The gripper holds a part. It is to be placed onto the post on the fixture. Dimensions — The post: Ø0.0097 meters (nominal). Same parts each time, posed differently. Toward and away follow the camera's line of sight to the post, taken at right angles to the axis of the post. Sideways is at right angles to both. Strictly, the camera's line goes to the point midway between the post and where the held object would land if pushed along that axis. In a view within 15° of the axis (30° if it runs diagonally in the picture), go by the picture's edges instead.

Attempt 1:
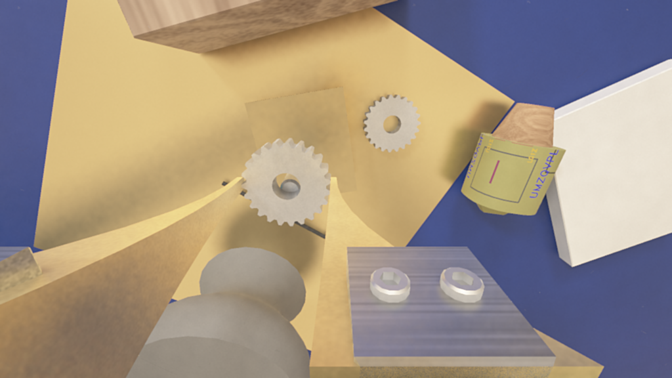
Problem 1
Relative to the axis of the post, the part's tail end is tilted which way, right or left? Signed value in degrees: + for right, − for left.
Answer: 0

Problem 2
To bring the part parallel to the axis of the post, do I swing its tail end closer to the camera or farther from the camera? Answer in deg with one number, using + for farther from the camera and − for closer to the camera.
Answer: 0
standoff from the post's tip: 0.1 mm

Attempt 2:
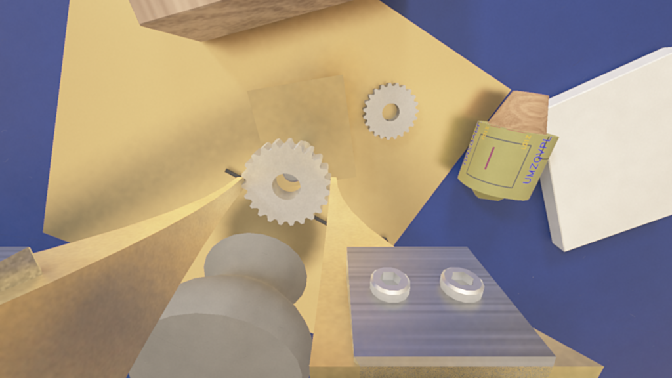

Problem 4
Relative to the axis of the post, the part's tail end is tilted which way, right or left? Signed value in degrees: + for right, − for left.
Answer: 0

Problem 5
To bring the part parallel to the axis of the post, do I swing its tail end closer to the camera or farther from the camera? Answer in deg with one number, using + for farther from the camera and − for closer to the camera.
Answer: 0
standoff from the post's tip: 8.1 mm

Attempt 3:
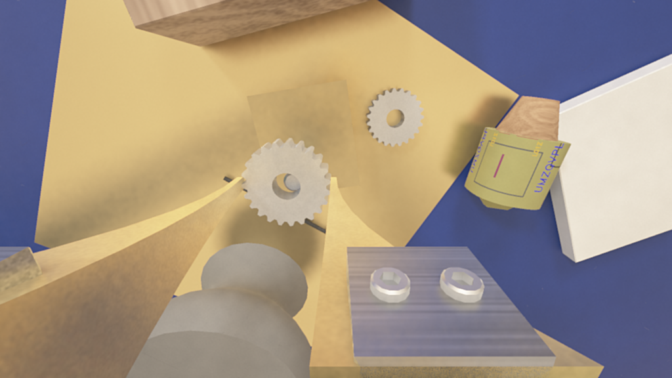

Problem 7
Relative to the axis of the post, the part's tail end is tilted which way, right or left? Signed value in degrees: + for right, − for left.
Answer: 0

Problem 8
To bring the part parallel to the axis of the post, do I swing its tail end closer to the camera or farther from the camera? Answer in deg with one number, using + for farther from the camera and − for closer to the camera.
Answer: 0
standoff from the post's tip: 0.2 mm

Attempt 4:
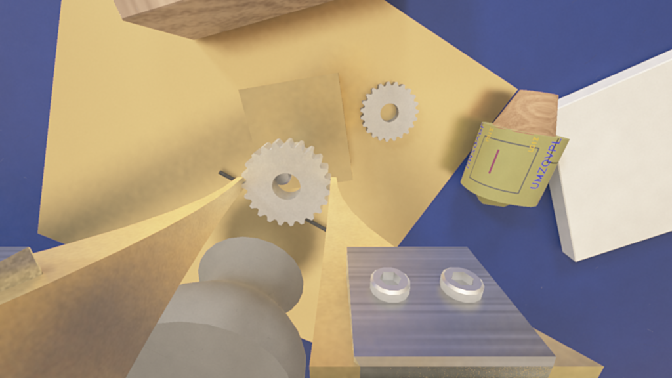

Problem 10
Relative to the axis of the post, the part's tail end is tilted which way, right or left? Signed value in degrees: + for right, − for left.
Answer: 1

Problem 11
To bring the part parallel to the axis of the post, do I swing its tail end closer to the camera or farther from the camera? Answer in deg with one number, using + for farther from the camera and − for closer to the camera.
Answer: 1
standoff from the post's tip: 0.7 mm

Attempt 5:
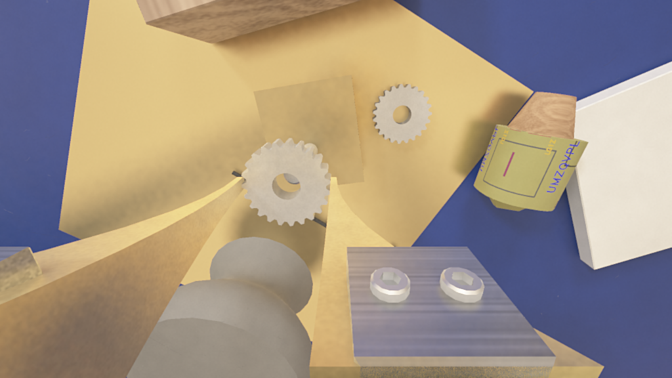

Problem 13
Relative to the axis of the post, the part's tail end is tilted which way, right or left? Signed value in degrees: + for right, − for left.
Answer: 4

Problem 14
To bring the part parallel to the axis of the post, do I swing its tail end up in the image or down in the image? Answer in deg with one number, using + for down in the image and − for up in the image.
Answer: 0
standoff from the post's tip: 2.4 mm

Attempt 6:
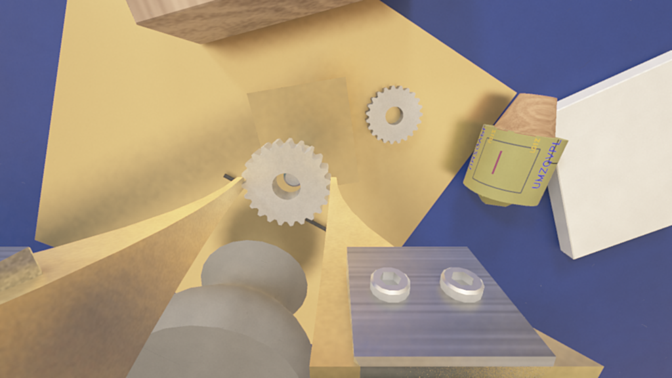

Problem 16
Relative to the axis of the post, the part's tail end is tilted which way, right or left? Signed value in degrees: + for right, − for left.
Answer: 0

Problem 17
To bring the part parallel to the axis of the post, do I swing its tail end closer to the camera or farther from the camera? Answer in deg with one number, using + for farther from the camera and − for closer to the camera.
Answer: 0
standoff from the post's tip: 2.0 mm

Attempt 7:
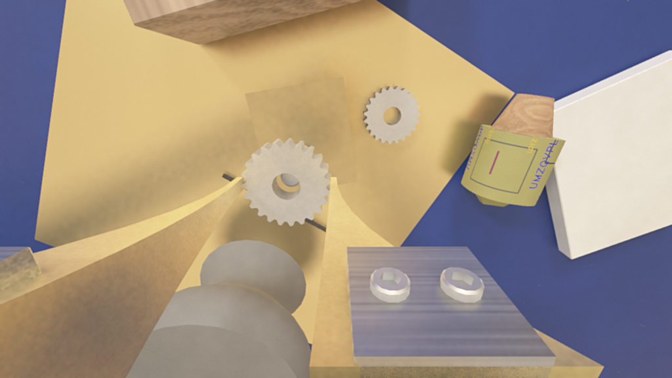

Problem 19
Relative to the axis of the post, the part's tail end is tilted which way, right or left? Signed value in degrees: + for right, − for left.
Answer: 0

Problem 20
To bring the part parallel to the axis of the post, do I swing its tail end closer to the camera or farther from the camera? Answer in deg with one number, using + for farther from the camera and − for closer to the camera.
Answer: 0
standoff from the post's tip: 2.5 mm

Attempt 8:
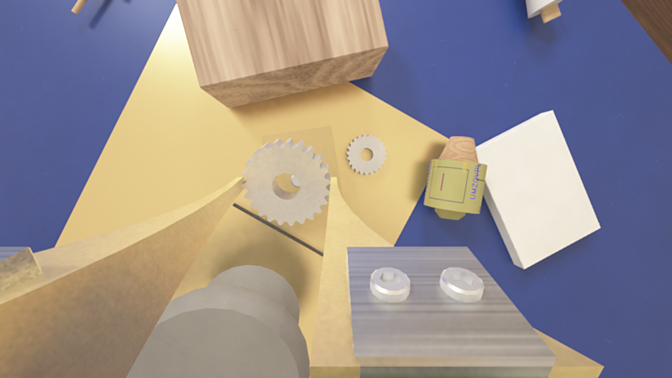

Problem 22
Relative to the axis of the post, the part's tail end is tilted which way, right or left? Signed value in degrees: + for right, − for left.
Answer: -4

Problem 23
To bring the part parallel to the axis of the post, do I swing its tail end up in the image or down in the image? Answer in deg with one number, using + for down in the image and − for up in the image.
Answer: -18

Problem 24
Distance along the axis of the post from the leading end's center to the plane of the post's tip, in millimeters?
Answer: Hard to tell from nearly end-on: about 42 to 60 mm. A look from the side would help.
